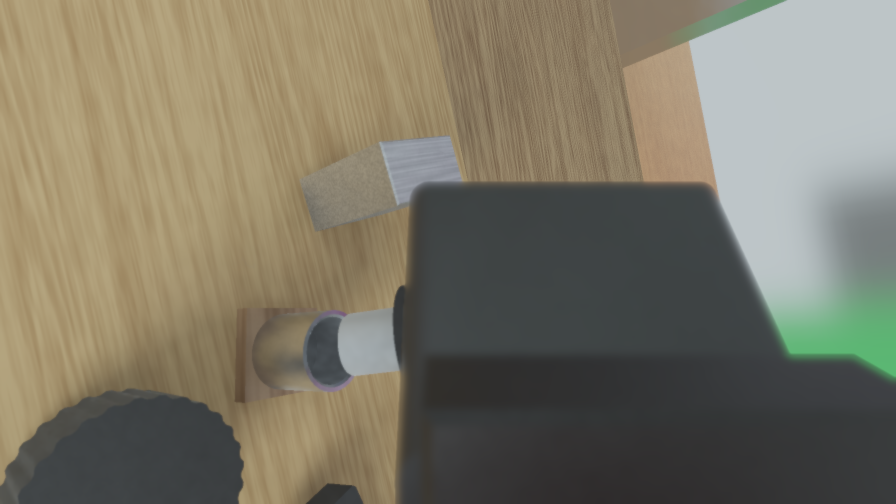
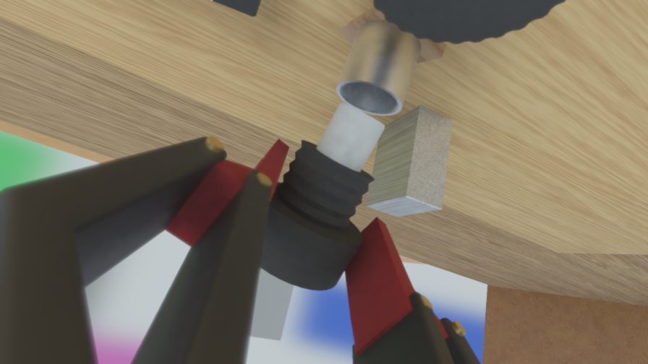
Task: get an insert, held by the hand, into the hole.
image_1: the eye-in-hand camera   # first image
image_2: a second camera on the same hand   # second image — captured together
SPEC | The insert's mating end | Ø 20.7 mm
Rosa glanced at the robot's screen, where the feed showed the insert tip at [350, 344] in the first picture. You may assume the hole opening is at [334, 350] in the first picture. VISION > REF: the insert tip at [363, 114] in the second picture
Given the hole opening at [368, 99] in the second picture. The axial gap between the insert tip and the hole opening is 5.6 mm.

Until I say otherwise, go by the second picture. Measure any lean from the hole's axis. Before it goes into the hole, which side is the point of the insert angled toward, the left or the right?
It's angled toward the right.
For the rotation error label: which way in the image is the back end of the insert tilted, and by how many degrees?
Left, 9°
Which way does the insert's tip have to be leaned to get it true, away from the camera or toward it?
Away
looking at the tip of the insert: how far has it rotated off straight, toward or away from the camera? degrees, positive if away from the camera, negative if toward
-19°
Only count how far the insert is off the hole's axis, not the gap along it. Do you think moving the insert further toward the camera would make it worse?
No
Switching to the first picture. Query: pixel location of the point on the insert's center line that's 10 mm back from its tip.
[378, 341]
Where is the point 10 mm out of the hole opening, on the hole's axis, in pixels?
[356, 349]
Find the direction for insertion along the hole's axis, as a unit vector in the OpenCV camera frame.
[-0.84, 0.13, 0.53]
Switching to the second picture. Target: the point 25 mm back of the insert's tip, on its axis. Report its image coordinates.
[333, 167]
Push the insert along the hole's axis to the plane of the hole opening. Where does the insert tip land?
[367, 101]
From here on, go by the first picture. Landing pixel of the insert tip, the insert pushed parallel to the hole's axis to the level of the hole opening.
[338, 344]
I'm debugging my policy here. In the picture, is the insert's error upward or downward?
Upward
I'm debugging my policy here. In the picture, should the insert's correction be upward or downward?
Downward
